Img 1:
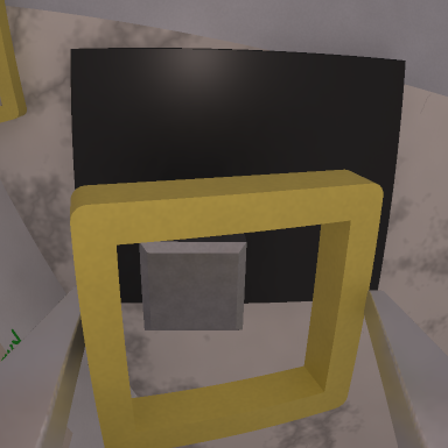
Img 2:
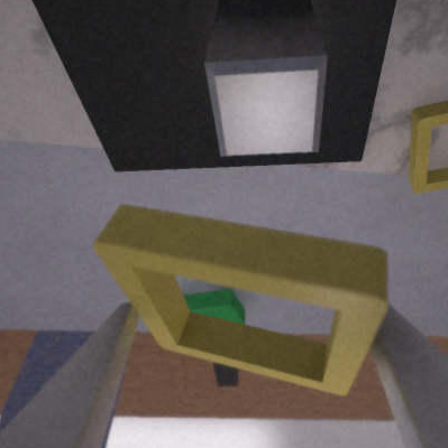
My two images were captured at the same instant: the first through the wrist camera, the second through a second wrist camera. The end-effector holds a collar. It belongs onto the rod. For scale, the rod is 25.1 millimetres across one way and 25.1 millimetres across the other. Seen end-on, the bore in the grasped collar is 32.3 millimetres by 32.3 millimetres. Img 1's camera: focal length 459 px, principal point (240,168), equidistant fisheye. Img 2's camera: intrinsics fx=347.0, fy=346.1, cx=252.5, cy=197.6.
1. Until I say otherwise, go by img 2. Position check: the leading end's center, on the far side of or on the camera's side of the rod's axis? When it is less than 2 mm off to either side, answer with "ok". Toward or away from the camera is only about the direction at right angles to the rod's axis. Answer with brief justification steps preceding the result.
Img 2: leading end at (250,292), rod at (267,117)
Img 1: leading end at (222,307), rod at (193,292)
Let g be the gap along the axis, d the offset away from img 2's camera, and s the offset to the right in img 2
s ≈ -3.8 mm
In img 2 it looks 33.1 mm out along the axis: 0.55 g + 0.83 d + 0.04 s = 33.1
In img 1 it looks 2.4 mm out along the axis: 0.5 g - 0.87 d - 0.04 s = 2.4
Solving: g = 34.5 mm, d = 17.2 mm
So: Far side
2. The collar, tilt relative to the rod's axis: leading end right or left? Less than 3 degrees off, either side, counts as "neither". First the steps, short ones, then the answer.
Leading end at (250,292)
10 mm back along its center line: (235,342)
If it were straight, that would be at (249,344)
The difference has a component of 14.2 px left
At about 5.7 px/mm, that's 14.2 / 5.7 = 2.5 mm
Its back end leans asin(2.5 / 10) = 14° that way, so its leading end points right
So: Right
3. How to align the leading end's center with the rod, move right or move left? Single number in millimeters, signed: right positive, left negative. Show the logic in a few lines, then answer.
Leading end at (250,292), rod at (267,117)
Gap along the axis ≈ 34.2 mm
Pushed straight on, it lands at (252,173)
Its miss has a component of 15.5 px left
Scale that way ≈ 4.1 px/mm
Offset = 15.5 / 4.1 = 3.8 mm
So: +3.8
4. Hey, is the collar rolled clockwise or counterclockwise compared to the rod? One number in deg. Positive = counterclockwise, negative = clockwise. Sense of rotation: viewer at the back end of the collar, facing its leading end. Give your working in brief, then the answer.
Across its leading end, its midline runs from (151,271) to (364,316)
Matched to the rod, that would run from (151,271) to (364,316)
So it's rolled about 0°
So: 0
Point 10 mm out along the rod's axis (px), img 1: (193,315)
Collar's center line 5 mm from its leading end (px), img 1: (232,324)
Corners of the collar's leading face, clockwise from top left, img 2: (115,201), (391,247), (348,358), (175,316)
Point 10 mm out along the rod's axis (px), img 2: (268,144)
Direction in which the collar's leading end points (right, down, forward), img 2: [0.26, -0.71, 0.65]
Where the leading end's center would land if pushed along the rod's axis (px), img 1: (213,227)
